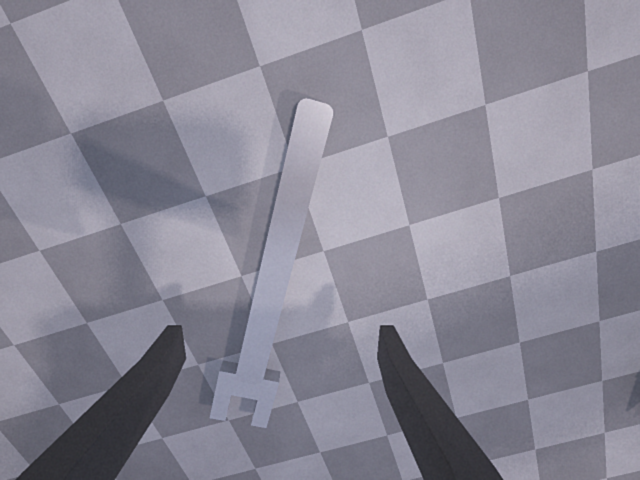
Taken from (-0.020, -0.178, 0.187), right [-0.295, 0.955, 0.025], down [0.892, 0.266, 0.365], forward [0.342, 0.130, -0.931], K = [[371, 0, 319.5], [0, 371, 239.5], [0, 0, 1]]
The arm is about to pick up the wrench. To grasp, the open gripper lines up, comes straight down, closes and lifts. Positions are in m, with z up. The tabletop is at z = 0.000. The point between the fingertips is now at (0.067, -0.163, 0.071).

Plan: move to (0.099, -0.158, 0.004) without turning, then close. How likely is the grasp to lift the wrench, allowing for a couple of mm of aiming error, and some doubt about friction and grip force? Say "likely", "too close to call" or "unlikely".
likely

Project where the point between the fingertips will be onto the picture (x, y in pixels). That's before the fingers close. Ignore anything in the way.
(284, 317)

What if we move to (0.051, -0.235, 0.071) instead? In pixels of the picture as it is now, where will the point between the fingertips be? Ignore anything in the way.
(88, 256)

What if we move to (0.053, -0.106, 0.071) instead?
(434, 347)

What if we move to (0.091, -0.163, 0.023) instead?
(276, 322)

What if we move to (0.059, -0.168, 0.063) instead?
(277, 312)

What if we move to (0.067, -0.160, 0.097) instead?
(287, 398)

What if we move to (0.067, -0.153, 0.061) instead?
(308, 333)

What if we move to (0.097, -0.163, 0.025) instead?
(273, 334)
